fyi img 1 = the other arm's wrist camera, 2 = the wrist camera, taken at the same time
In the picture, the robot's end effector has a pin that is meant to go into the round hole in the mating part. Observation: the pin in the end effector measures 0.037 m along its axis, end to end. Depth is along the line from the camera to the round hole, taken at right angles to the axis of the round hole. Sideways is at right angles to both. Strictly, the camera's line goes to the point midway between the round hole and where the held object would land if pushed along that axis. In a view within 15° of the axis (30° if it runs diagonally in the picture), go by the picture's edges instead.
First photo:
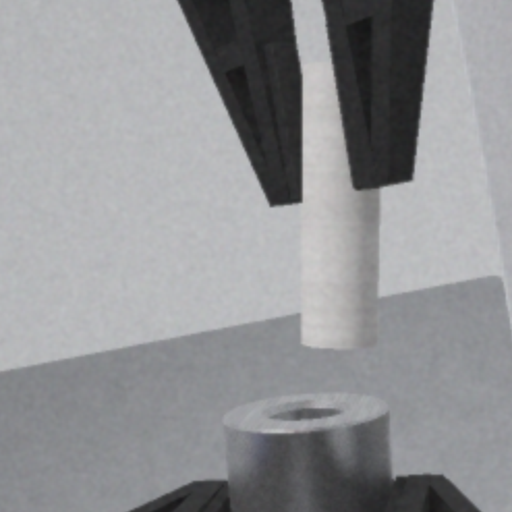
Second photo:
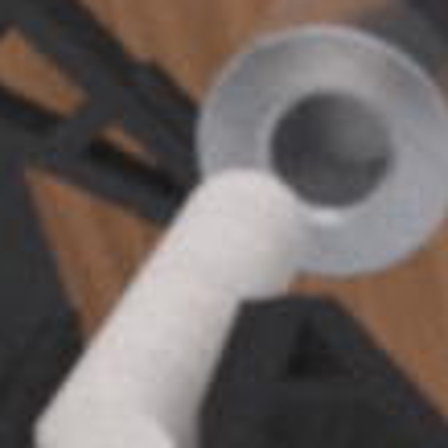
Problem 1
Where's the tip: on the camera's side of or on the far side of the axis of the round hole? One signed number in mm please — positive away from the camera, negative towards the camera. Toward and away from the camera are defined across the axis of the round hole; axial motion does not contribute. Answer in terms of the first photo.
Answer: -2.5
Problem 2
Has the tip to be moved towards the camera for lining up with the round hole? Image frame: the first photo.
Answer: No
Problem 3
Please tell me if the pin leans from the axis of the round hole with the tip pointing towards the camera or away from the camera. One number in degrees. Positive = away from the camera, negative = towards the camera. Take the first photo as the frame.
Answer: -1
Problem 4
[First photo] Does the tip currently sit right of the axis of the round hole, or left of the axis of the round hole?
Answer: Right
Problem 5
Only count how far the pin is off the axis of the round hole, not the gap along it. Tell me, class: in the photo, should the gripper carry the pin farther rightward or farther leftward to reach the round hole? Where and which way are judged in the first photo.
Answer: It should carry it farther leftward.
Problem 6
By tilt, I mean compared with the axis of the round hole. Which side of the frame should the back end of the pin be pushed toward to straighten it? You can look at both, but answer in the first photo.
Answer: Left
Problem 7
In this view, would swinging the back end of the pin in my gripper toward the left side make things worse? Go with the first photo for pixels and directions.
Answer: No
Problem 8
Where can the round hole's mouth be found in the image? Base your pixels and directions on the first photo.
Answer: (306, 409)
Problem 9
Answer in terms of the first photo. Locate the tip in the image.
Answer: (339, 343)
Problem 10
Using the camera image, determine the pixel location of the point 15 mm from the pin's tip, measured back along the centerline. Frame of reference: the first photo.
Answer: (341, 234)
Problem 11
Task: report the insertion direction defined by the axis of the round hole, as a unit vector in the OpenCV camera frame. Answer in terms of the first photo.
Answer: [0.04, 0.98, 0.20]
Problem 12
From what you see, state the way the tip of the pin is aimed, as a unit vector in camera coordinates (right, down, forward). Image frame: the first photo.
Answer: [-0.03, 0.98, 0.17]
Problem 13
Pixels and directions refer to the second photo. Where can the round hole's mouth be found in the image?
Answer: (326, 156)
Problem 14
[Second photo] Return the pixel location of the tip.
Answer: (247, 226)
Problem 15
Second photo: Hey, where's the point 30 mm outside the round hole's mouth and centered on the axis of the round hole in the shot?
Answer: (248, 292)
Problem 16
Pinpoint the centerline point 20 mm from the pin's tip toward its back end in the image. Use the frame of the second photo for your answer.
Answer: (178, 342)
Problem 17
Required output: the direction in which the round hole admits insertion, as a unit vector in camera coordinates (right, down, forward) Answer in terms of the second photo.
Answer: [0.10, -0.30, 0.95]
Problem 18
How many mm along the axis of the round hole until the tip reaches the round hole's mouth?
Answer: 9.6 mm
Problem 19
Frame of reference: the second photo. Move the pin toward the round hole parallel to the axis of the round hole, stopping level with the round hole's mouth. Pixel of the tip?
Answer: (272, 186)
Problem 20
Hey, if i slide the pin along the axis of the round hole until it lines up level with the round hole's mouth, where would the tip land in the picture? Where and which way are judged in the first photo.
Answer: (344, 410)
